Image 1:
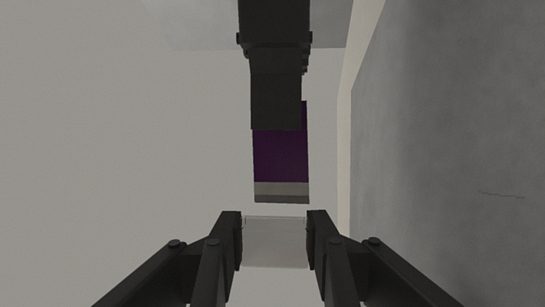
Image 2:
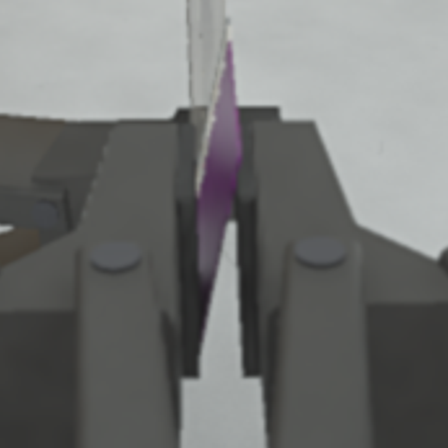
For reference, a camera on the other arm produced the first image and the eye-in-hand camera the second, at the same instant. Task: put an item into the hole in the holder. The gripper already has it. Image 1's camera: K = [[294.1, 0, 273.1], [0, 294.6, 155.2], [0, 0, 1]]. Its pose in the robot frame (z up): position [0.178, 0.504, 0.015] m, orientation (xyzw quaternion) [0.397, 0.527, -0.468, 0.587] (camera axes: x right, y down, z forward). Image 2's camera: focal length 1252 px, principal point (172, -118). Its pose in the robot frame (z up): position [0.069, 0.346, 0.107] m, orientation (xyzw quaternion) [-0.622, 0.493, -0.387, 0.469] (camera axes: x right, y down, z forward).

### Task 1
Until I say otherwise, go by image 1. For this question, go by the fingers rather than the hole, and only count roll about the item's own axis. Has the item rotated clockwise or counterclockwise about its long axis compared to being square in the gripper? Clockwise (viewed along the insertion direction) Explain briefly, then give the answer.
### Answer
Across its tip, its midline runs from (255, 202) to (308, 204)
Square in the fingers, that would run from (254, 203) to (308, 202)
So it's rolled about 12° clockwise
Final answer: Clockwise
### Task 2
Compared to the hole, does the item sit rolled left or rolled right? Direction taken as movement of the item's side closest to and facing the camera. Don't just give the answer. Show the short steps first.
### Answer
Across its tip, its midline runs from (255, 202) to (308, 204)
Matched to the hole, that would run from (254, 203) to (308, 202)
So it's rolled about 12° left
Final answer: Left
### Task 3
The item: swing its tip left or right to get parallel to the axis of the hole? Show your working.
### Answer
Tip at (281, 203)
30 mm back along its center line: (279, 139)
If it were straight, that would be at (281, 139)
The difference has a component of 2.3 px left
At about 2.13 px/mm, that's 2.3 / 2.13 = 1.1 mm
Its back end leans asin(1.1 / 30) = 2° that way, so its tip points right
Final answer: Left
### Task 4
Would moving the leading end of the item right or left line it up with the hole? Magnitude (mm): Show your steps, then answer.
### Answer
Tip at (281, 203), hole at (274, 217)
Gap along the axis ≈ 6.6 mm
Pushed straight in, it lands at (281, 217)
Its miss has a component of 6.8 px right
Scale that way ≈ 2.1 px/mm
Offset = 6.8 / 2.1 = 3.2 mm
Final answer: 3.2 mm left
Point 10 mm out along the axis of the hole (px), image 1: (274, 196)
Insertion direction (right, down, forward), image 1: [0.00, 1.00, 0.05]
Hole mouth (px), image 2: (207, 64)
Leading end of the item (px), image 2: (211, 102)
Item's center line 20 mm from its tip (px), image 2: (213, 161)
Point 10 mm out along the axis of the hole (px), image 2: (208, 91)
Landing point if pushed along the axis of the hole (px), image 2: (211, 84)
